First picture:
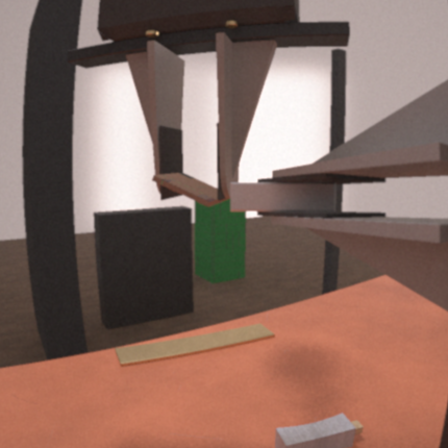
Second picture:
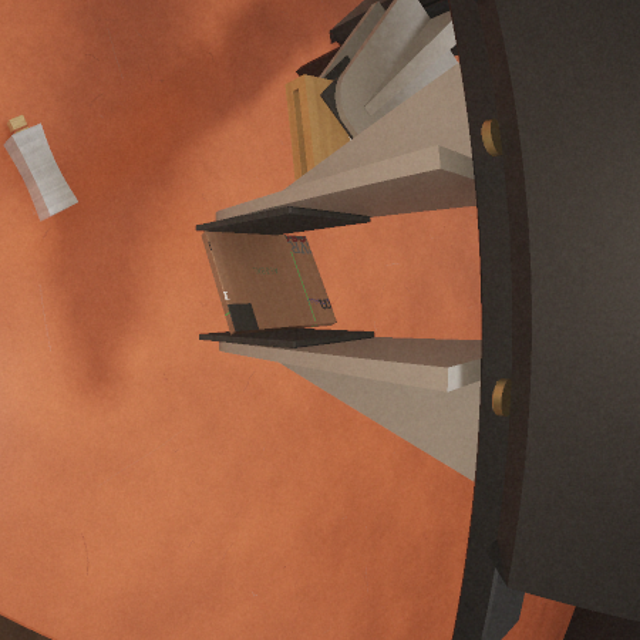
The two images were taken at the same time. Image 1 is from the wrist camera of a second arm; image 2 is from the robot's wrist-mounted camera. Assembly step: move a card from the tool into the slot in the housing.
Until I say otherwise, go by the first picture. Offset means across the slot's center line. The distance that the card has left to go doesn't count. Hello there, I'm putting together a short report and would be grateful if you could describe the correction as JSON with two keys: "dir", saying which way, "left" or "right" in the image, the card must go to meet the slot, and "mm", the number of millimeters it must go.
{"dir": "right", "mm": 38.6}
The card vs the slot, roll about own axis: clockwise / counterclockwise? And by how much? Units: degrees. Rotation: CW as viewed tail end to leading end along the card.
24° counterclockwise
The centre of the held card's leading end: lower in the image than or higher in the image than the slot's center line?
higher
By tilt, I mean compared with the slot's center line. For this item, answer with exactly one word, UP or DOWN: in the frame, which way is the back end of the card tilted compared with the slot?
UP
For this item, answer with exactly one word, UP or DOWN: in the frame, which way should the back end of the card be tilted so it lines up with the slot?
DOWN
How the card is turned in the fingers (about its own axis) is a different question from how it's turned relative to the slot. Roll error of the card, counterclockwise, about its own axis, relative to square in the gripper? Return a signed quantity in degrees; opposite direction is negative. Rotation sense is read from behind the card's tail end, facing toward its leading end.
24
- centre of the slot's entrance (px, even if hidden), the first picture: (286, 198)
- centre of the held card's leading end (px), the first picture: (179, 190)
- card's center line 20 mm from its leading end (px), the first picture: (197, 187)
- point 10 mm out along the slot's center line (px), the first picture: (288, 198)
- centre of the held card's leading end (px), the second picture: (319, 279)
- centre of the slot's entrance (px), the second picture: (300, 132)
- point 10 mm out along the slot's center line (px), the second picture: (269, 129)
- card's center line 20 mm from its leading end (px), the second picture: (259, 280)
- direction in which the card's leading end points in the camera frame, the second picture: [0.82, -0.03, 0.58]
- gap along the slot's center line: 0.3 mm
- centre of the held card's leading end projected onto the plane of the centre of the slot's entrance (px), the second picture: (320, 279)
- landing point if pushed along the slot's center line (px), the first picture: (179, 190)
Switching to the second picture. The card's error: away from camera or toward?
Toward the camera.
